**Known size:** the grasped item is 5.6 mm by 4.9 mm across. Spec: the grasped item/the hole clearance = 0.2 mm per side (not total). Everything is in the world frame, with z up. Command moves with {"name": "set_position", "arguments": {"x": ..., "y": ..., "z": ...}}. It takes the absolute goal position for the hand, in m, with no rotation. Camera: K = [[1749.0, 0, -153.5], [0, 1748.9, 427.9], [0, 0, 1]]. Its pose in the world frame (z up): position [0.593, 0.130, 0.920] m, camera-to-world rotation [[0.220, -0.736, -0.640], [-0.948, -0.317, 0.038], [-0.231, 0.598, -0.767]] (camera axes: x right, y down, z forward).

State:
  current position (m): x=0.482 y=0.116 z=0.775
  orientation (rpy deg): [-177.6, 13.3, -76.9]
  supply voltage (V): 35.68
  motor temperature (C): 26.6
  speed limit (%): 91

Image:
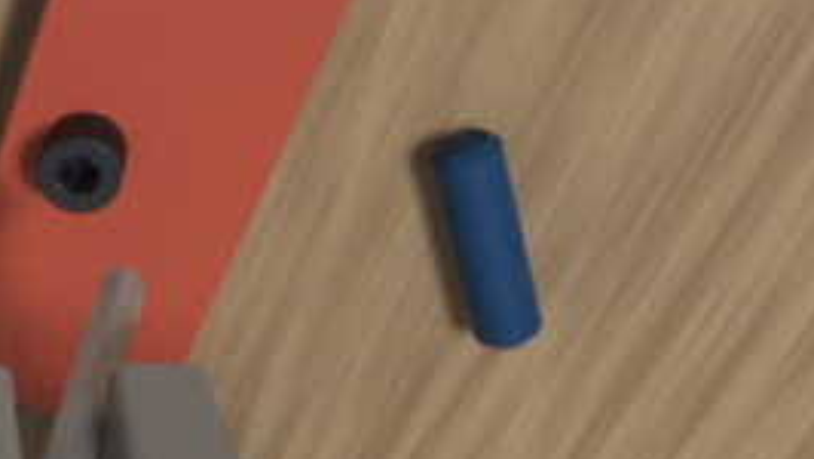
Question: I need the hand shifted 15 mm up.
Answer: {"name": "set_position", "arguments": {"x": 0.482, "y": 0.116, "z": 0.790}}
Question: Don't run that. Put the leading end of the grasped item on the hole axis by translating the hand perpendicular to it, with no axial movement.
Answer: {"name": "set_position", "arguments": {"x": 0.473, "y": 0.123, "z": 0.775}}
